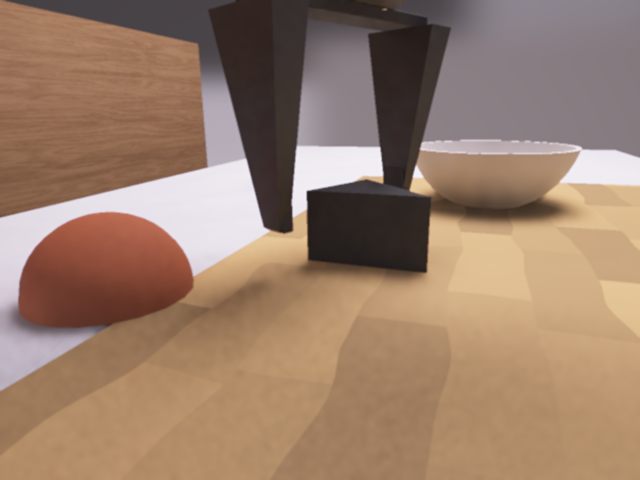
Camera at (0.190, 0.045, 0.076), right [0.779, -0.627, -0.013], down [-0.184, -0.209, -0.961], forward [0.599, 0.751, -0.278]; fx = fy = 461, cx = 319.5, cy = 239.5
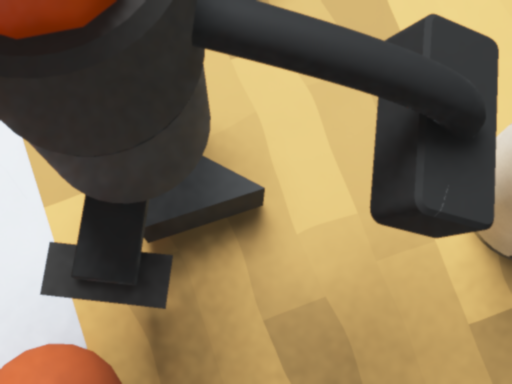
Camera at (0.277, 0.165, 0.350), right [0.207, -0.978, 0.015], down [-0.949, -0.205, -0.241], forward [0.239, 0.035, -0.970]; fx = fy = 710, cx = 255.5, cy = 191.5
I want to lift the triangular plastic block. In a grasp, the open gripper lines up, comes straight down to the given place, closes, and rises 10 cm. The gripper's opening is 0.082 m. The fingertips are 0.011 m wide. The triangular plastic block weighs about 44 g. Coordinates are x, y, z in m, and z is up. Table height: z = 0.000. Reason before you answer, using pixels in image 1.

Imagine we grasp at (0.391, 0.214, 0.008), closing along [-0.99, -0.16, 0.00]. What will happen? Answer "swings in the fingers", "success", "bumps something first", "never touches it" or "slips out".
Open fingertips: (366, 243) and (442, 215)
Their height above the table: 0.008 m
Way in: a finger hits the triangular plastic block at (355, 188).
Answer: bumps something first
